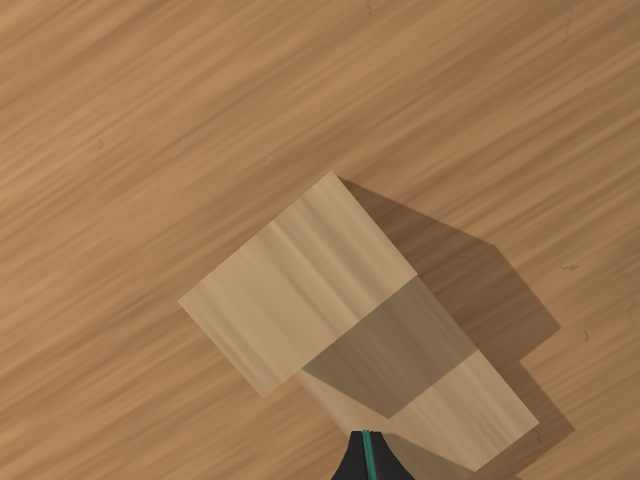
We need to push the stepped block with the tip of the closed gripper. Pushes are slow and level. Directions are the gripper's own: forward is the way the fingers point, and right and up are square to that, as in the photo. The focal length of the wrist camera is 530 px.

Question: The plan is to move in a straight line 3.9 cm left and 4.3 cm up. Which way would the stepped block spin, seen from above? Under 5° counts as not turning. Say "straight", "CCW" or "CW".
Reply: CW

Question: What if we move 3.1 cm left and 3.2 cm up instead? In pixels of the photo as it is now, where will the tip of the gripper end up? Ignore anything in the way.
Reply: (250, 341)

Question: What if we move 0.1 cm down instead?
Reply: (365, 460)

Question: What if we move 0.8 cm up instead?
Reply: (365, 428)

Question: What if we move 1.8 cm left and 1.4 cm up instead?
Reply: (298, 406)
